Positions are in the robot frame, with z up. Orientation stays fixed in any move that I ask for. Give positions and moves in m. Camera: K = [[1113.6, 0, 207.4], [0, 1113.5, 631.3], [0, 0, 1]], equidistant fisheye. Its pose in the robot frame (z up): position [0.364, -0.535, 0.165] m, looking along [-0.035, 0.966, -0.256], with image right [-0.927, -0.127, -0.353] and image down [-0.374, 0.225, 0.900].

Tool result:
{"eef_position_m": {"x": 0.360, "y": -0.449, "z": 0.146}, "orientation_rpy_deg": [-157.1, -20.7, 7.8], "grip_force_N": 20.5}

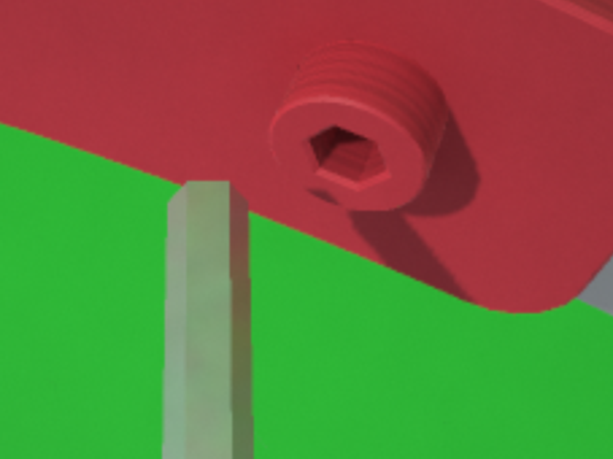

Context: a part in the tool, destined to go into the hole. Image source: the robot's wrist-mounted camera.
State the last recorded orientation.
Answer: [-157.1, -20.7, 7.8]
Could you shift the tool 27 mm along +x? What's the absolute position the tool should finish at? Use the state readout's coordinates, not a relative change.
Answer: {"x": 0.387, "y": -0.449, "z": 0.146}
